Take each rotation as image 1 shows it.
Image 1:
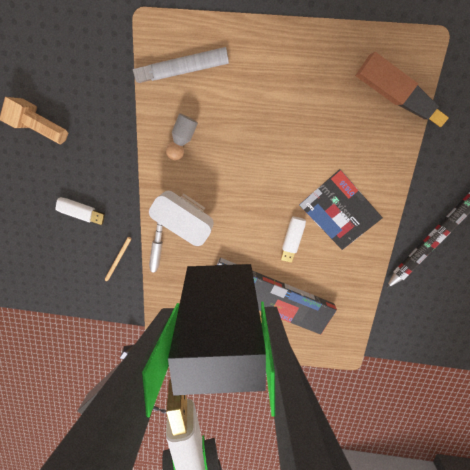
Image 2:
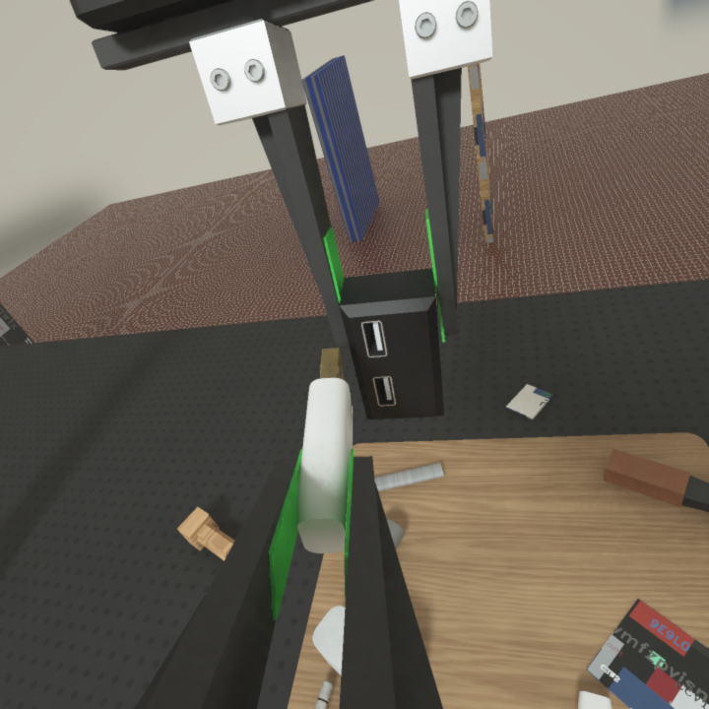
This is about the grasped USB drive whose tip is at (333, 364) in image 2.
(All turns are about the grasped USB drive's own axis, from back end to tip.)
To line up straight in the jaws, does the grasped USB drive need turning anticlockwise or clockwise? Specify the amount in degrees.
anticlockwise, 4 degrees
